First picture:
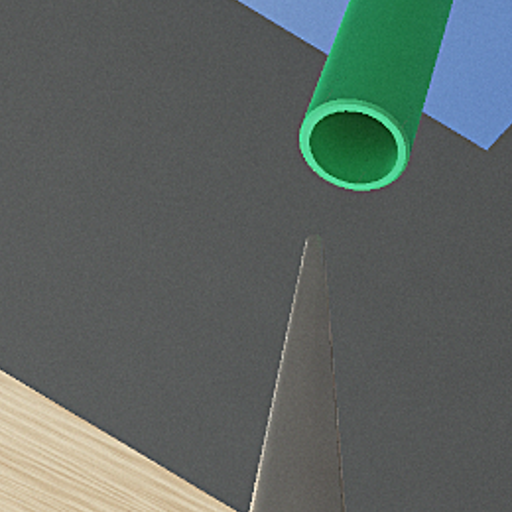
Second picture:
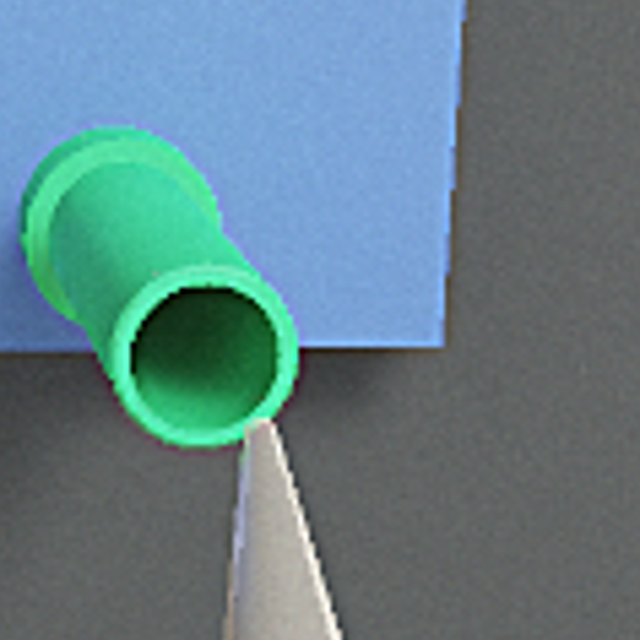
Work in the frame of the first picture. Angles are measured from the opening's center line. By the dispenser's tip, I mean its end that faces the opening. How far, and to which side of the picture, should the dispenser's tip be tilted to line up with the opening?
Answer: 9° to the right
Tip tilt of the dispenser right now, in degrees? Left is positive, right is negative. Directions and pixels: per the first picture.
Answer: +9°
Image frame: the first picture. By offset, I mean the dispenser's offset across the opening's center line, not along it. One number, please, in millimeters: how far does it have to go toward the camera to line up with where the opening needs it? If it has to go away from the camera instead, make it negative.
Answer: -1.1 mm
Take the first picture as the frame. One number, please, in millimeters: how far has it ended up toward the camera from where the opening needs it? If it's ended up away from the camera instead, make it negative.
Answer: +1.1 mm
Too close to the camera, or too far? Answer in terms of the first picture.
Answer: Too close.
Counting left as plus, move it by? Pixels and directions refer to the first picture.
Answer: -0.8 mm
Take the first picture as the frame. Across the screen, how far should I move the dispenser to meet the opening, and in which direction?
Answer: 0.8 mm to the right
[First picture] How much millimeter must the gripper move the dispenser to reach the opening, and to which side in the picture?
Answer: 0.8 mm to the right
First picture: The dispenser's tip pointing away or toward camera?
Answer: away
